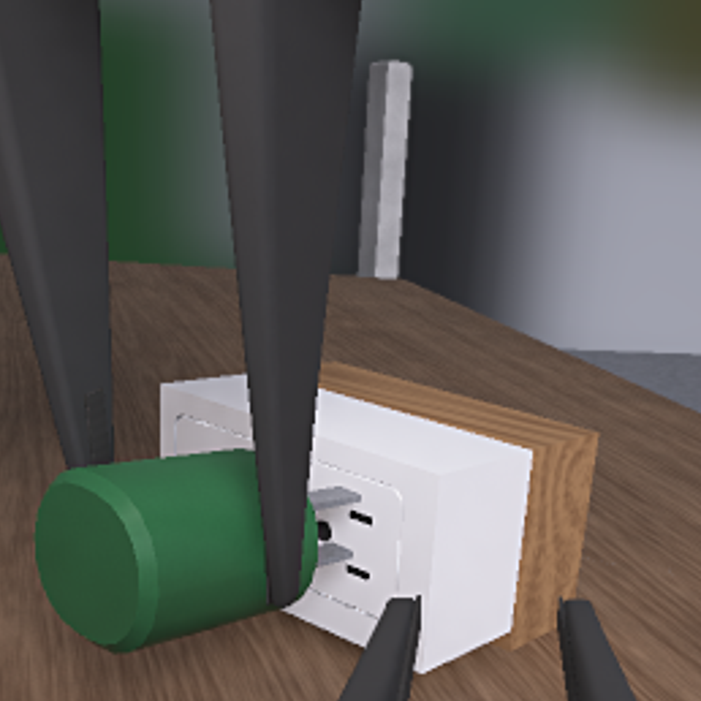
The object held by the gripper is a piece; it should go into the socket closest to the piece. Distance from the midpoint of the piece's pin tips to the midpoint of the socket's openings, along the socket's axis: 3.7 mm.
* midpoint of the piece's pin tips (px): (330, 514)
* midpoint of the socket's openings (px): (342, 538)
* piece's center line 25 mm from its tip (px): (239, 532)
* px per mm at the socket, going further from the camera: 3.1
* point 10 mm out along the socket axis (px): (308, 548)
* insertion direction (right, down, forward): [0.59, -0.23, 0.77]
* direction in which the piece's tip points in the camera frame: [0.58, -0.18, 0.79]
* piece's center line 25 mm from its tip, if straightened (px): (239, 539)
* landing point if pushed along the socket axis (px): (342, 511)
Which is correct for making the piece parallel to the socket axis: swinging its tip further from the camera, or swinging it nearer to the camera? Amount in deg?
nearer, 1 deg
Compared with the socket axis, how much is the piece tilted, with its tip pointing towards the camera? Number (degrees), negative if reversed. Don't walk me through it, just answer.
-1
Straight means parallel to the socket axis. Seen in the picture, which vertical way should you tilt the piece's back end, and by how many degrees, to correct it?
Down, 3°
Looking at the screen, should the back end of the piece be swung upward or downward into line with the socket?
downward
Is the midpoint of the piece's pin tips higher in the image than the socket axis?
yes
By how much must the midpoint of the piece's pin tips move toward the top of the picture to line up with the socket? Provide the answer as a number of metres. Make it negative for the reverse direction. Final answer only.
-0.0058
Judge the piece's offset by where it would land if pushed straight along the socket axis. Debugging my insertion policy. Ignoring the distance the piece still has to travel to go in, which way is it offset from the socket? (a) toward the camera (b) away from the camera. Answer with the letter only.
a
